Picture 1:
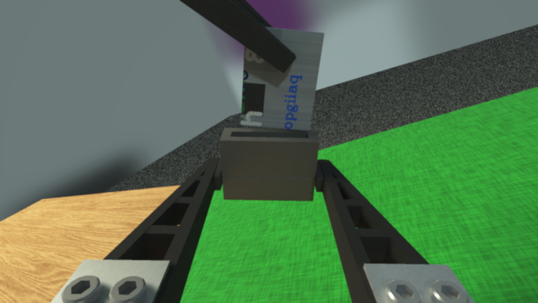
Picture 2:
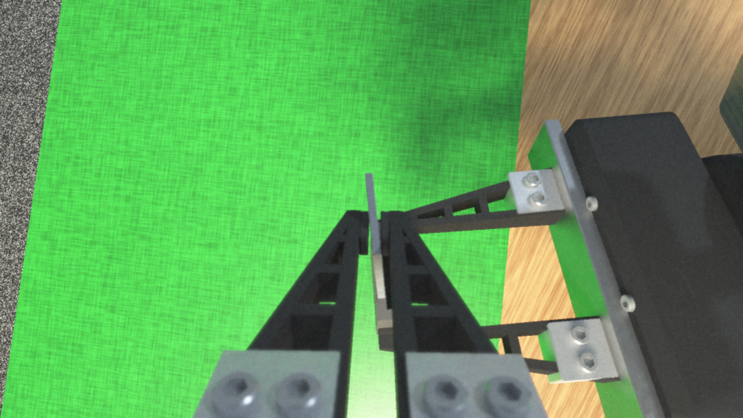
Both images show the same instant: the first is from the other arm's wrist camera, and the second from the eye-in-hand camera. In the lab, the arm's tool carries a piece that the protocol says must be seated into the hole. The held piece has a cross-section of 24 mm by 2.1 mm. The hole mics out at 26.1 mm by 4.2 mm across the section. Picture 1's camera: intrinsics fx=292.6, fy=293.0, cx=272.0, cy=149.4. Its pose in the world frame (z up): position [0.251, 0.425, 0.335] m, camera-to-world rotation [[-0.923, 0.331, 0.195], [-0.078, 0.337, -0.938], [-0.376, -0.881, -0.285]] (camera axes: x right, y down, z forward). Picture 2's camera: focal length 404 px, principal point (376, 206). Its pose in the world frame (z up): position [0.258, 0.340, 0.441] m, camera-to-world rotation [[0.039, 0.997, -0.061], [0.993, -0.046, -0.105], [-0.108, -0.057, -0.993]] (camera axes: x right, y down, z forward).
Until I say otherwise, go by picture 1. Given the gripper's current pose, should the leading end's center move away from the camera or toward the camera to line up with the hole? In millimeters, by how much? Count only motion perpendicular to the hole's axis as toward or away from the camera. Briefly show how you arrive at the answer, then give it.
Picture 1: leading end at (275, 127), hole at (269, 134)
Picture 2: leading end at (377, 262), hole at (389, 268)
Let g be the gap along the axis, d the offset away from picture 1's camera, and s the offset to the right in picture 1
s ≈ 1.8 mm
In picture 1 it looks 2.5 mm out along the axis: 0.91 g + 0.41 d = 2.5
In picture 2 it looks -4.1 mm across the axis (right is positive): -0.98 d - 0.22 s = -4.1
Solving: g = 1.0 mm, d = 3.8 mm
=> toward, 3.8 mm

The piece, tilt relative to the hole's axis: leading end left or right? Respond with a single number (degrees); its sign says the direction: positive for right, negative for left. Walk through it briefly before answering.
Leading end at (275, 127)
30 mm back along its center line: (284, 36)
If it were straight, that would be at (277, 36)
The difference has a component of 6.9 px right
At about 3.28 px/mm, that's 6.9 / 3.28 = 2.1 mm
Its rear end leans asin(2.1 / 30) = 4° that way, so its leading end points left
=> -4

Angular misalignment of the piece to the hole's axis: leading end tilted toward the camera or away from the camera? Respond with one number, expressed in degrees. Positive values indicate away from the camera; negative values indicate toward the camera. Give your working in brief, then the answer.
If it were straight, the piece would be seen about 67° from end-on
It's seen about 70° from end-on
Its rear end leans 70 - 67 = 3° away from the camera, so its leading end points toward the camera
=> -3

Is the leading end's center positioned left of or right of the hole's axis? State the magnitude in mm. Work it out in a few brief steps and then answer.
Leading end at (275, 127), hole at (269, 134)
Gap along the axis ≈ 1.0 mm
Pushed straight in, it lands at (275, 130)
Its miss has a component of 5.3 px right
Scale that way ≈ 2.89 px/mm
Offset = 5.3 / 2.89 = 1.8 mm
=> right, 1.8 mm

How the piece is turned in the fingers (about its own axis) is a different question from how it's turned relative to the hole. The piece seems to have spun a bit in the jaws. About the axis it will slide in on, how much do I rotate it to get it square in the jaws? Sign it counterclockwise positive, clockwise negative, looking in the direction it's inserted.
-6°

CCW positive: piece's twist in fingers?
+6°
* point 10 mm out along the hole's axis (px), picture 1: (270, 106)
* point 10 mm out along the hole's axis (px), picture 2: (391, 257)
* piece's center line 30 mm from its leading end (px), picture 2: (372, 215)
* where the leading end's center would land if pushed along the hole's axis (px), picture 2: (377, 263)

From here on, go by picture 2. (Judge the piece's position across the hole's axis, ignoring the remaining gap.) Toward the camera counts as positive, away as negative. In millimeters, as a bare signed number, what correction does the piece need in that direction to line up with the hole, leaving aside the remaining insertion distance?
1.2

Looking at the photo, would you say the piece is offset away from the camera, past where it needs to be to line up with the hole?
Yes

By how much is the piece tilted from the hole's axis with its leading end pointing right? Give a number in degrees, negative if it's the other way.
4
